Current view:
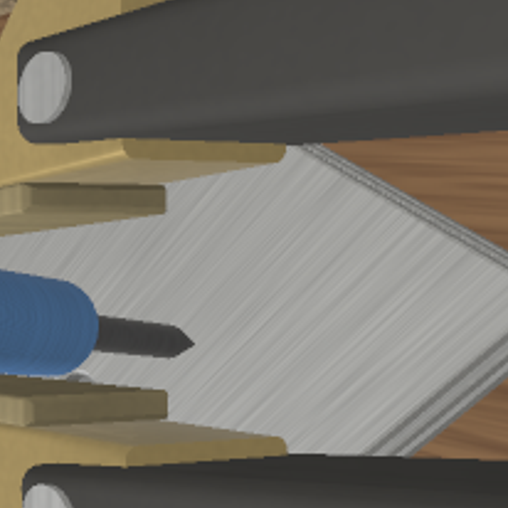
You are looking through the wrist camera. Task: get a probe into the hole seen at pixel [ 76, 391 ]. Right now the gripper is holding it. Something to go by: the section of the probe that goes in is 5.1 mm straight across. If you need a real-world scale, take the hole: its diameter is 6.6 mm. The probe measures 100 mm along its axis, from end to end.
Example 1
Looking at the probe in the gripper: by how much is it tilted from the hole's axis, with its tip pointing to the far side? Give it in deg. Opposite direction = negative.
-1
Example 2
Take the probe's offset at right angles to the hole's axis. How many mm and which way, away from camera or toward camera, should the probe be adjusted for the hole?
22.0 mm away from the camera.
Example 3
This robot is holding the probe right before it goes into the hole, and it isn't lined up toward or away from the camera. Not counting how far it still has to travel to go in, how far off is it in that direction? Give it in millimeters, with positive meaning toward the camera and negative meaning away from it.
+22.0 mm
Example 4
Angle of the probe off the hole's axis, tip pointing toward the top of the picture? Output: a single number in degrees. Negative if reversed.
-3
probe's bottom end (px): (191, 344)
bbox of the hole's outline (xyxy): [59, 373, 94, 409]
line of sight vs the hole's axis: 29 degrees
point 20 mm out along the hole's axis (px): (13, 394)
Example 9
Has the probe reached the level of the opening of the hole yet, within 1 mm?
no
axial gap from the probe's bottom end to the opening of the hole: 5.3 mm
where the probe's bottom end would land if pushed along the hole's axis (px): (206, 344)
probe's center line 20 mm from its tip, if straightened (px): (128, 343)
